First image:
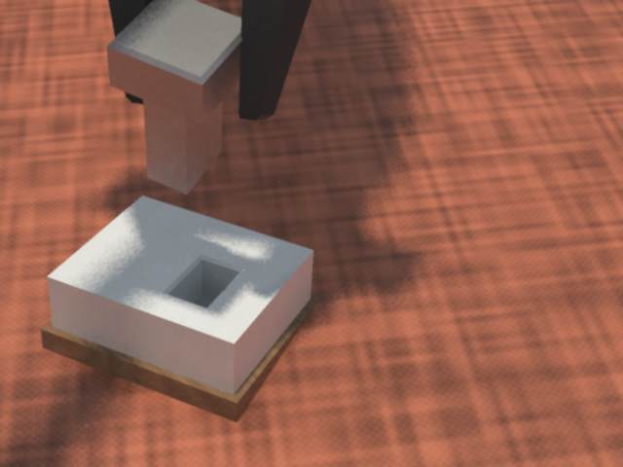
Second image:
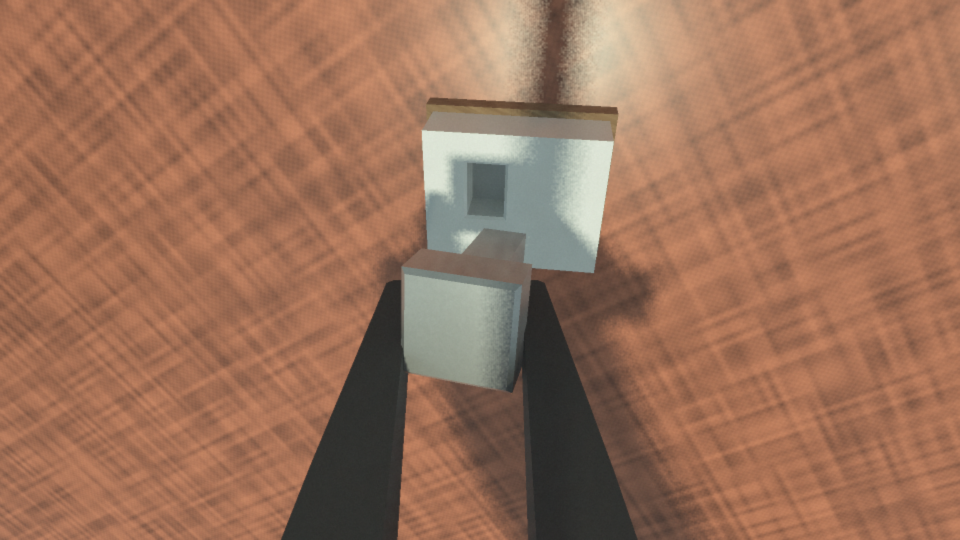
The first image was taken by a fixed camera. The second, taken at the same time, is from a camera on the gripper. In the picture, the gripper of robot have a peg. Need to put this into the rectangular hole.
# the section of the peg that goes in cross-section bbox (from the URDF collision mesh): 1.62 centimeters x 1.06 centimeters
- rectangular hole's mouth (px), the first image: (204, 280)
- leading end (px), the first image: (185, 164)
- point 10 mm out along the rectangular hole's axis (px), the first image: (204, 247)
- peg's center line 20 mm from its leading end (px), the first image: (183, 102)
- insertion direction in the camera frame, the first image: [-0.05, 0.82, 0.56]
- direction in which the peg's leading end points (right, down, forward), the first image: [-0.08, 0.65, 0.76]
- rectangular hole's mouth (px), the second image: (485, 191)
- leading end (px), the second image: (502, 261)
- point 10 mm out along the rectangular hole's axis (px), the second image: (480, 208)
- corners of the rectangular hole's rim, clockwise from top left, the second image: (466, 163), (505, 166), (503, 218), (466, 215)
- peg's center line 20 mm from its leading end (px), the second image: (482, 292)
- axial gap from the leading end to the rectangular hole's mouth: 28.3 mm
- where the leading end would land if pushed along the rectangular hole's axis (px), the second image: (512, 208)
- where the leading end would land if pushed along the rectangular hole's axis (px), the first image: (186, 261)
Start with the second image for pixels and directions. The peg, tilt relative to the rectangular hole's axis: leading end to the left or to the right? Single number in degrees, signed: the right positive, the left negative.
10
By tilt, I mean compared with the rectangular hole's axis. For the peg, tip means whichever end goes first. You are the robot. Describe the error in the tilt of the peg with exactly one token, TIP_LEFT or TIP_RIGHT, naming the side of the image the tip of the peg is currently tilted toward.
TIP_RIGHT
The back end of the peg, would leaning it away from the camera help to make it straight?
Yes
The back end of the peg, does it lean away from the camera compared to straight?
No
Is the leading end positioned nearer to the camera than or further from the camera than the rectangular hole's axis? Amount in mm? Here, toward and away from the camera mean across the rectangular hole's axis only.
3.4 mm further
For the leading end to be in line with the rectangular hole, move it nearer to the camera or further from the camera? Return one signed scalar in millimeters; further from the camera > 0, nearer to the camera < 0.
-3.4
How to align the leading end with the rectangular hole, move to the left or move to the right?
left
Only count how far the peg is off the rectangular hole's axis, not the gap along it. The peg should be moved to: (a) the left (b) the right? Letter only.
a
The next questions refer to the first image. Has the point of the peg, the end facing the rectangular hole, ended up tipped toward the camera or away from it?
Away from it
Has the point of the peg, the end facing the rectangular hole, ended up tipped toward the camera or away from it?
Away from it
